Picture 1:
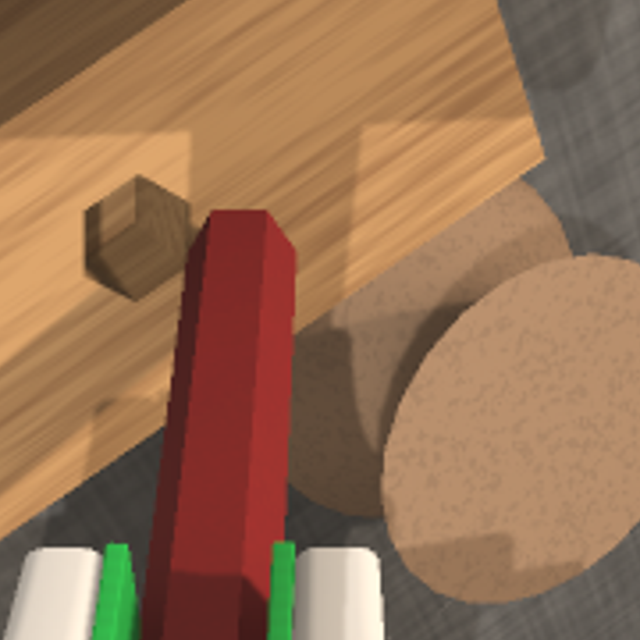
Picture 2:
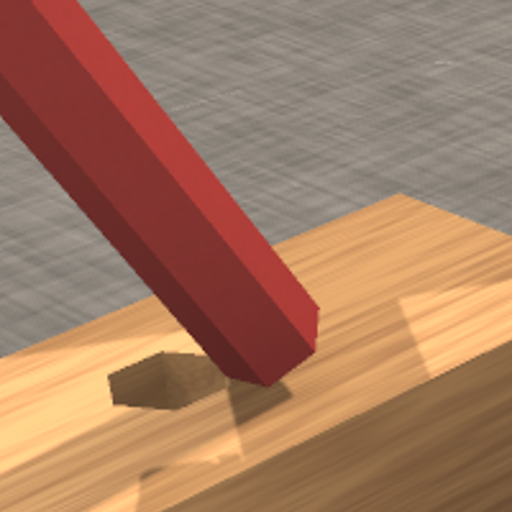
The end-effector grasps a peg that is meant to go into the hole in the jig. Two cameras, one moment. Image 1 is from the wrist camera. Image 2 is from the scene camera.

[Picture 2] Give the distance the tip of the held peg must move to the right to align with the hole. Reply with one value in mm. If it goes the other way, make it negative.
-10.9

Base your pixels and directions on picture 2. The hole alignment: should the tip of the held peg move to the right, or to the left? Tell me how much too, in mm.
left, 10.9 mm

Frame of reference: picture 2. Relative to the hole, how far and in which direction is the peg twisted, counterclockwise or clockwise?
It's twisted 20° clockwise.

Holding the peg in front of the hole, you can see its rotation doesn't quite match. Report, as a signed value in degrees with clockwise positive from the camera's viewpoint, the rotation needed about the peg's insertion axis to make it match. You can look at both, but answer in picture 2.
-20 degrees

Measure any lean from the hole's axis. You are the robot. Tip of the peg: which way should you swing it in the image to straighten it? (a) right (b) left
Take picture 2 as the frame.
b

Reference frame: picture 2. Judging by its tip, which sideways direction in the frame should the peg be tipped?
Left

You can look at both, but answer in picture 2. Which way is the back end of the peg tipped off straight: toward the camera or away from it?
The back end is tipped toward the camera.

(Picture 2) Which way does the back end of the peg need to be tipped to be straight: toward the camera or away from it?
The back end needs to be tipped away from the camera.
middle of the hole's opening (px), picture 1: (137, 239)
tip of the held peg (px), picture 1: (242, 250)
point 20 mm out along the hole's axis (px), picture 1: (215, 305)
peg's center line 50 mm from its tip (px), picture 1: (212, 590)
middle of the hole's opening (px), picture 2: (168, 380)
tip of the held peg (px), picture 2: (274, 344)
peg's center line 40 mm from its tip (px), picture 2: (63, 89)
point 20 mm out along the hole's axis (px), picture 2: (146, 200)
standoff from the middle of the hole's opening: 2.8 mm
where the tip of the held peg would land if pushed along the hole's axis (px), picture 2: (277, 367)
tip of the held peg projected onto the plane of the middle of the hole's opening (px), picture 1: (231, 242)

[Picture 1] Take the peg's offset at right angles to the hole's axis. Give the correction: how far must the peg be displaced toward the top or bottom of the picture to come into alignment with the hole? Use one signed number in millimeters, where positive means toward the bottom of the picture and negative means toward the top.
-2.0 mm

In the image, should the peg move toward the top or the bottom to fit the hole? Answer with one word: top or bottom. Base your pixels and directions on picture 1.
top
